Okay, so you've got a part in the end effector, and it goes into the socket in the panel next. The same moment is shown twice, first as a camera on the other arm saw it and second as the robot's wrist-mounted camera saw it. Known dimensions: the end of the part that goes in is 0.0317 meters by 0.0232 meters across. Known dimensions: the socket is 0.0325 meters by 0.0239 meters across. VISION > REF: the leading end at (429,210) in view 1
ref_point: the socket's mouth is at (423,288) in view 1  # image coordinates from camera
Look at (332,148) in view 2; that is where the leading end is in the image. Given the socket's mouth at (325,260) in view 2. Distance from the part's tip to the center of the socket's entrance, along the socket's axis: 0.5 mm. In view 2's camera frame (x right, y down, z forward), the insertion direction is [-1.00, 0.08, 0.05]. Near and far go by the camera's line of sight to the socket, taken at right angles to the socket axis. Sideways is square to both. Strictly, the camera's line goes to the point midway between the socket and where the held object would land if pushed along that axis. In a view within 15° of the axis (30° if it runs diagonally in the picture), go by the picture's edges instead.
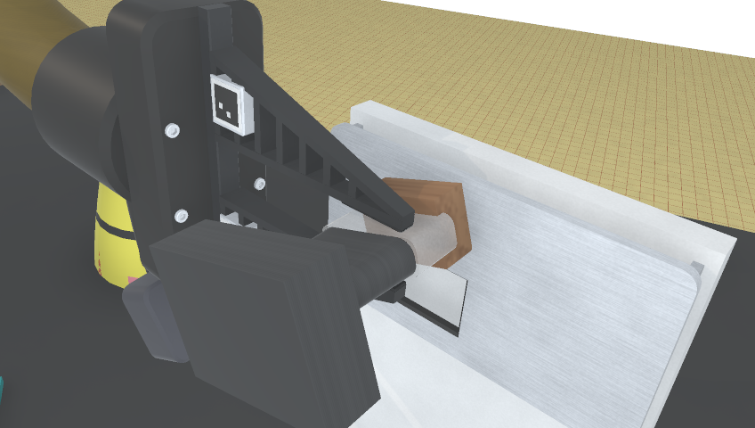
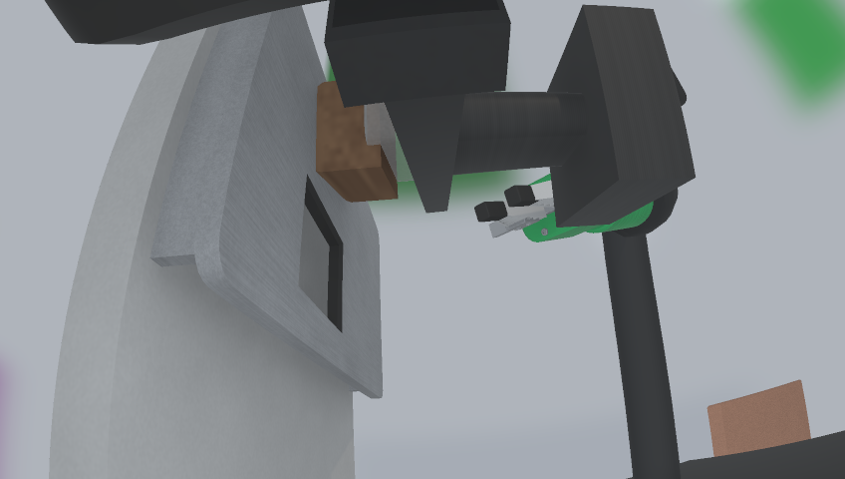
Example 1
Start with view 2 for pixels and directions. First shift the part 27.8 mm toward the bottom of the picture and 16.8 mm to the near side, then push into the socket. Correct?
No. Turn the part 18 degrees clockwise, as seen from its rear end. Then make that move, and slide it straight in.
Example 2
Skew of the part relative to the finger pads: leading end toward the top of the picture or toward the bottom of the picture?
up
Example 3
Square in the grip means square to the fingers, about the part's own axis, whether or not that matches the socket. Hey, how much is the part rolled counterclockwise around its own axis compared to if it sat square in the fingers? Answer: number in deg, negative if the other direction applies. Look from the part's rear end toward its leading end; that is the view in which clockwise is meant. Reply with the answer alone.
18
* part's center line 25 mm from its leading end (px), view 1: (381,241)
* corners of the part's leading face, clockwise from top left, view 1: (389,177), (461,182), (471,246), (401,235)
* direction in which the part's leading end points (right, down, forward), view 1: [0.65, -0.38, 0.65]
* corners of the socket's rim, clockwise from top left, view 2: (307,179), (342,245), (341,328), (300,283)
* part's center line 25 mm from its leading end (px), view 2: (425,139)
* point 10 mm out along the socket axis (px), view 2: (366,257)
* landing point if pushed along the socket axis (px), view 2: (330,148)
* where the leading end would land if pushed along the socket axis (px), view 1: (430,210)
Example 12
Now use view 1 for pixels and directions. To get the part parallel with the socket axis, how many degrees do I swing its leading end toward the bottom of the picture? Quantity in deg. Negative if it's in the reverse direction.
1
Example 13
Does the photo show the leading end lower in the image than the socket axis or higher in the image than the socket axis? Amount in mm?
20.8 mm higher
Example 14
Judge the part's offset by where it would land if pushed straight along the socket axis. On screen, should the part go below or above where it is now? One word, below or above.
below
